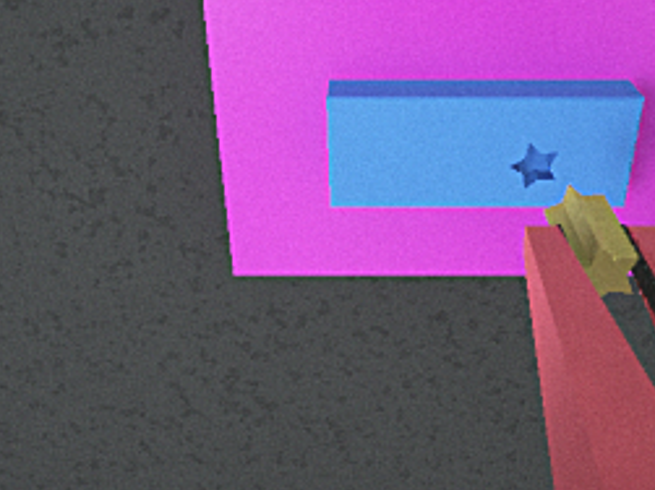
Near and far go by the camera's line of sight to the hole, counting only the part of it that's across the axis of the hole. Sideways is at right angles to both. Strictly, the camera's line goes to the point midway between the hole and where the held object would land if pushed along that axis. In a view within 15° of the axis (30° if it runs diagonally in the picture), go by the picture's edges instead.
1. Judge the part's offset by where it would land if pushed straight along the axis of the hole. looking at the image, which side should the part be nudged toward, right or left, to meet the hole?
left
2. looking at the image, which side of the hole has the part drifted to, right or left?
right
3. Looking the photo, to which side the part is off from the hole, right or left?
Right
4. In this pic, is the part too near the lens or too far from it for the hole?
Too near
